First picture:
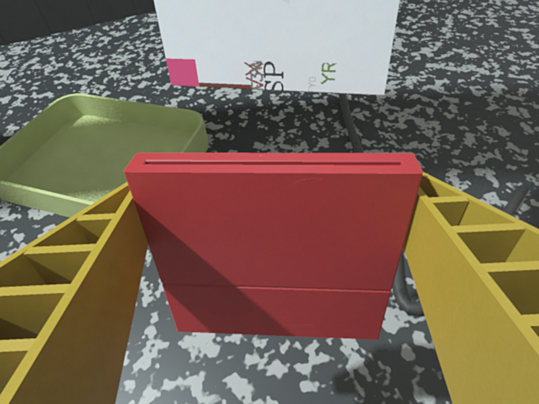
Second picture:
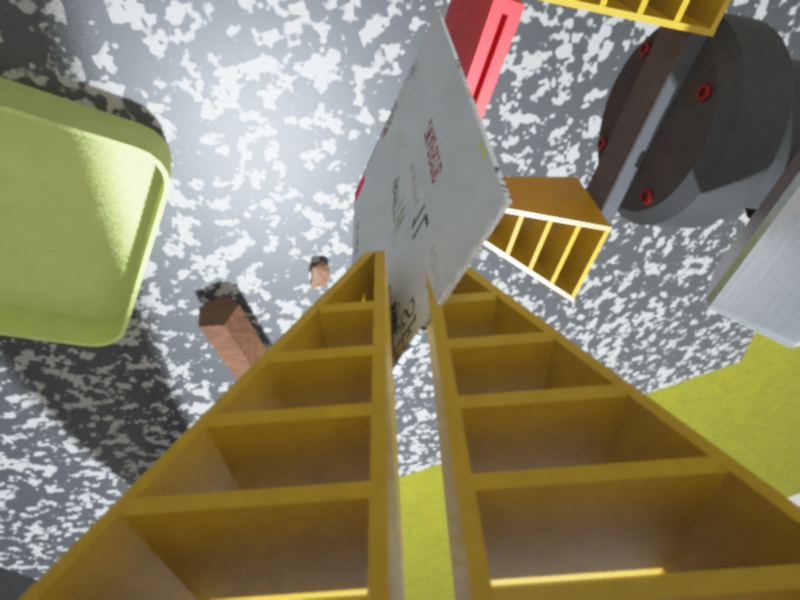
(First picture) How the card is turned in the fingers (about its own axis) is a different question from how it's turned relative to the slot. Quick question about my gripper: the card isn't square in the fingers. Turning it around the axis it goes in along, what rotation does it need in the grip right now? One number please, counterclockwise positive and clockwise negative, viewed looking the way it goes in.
28°
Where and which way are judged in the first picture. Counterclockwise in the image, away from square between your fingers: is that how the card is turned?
No
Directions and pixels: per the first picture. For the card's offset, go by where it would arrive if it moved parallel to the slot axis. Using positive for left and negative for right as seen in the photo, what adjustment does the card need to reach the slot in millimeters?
+1.0 mm
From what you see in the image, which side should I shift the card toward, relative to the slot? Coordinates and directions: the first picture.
The left
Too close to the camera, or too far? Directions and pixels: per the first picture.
Too far.
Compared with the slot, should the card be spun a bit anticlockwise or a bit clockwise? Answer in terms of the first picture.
anticlockwise
